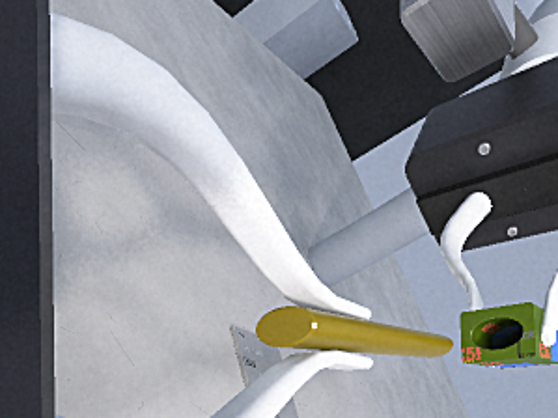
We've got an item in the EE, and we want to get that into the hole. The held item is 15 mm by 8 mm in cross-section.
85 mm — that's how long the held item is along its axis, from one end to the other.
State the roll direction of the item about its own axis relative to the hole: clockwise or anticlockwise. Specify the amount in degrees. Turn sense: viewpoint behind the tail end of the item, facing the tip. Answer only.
0°
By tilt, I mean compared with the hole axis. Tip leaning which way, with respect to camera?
Away from the camera.
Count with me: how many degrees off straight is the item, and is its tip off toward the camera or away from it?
6 degrees, away from the camera.
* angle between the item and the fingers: 4°
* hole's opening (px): (496, 333)
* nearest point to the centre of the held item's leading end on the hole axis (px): (495, 333)
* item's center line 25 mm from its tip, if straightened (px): (396, 339)
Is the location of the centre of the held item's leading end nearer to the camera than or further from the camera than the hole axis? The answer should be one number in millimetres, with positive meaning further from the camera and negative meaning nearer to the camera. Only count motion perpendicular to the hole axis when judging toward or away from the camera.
+20
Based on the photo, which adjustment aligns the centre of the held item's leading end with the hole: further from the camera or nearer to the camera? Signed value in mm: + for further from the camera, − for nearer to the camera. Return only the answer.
-20
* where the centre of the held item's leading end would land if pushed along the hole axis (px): (433, 346)
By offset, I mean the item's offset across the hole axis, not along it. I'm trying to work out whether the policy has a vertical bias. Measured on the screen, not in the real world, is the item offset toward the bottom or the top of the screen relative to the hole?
Bottom
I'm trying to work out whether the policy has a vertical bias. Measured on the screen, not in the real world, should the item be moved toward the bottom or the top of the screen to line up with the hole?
Top
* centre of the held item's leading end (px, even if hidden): (432, 346)
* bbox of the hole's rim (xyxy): [471, 317, 522, 349]
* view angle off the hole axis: 20°
